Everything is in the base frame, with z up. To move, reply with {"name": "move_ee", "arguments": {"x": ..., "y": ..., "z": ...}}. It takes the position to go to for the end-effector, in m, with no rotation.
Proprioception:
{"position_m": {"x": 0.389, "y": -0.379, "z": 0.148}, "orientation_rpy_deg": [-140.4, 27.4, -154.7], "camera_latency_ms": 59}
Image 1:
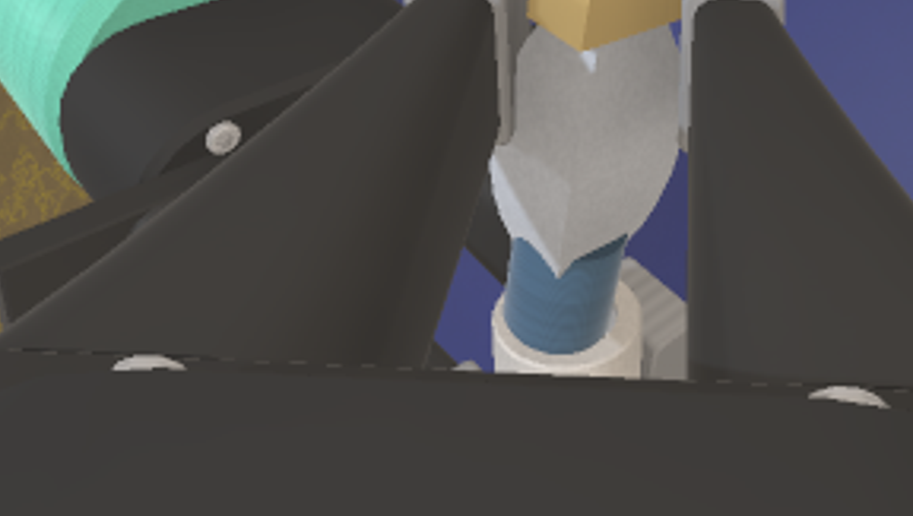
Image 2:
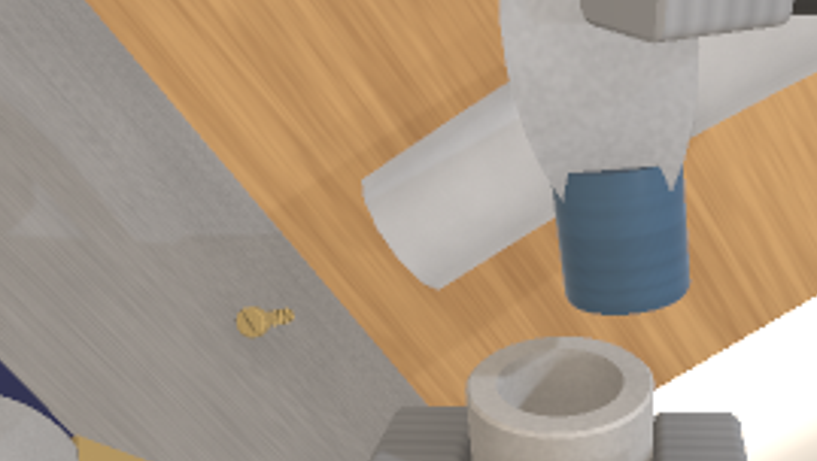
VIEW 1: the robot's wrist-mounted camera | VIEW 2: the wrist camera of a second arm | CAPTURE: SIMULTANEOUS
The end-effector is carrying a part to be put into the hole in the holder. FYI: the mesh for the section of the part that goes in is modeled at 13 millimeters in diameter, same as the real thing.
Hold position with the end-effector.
{"name": "move_ee", "arguments": {"x": 0.389, "y": -0.379, "z": 0.148}}
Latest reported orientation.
[-140.4, 27.4, -154.7]
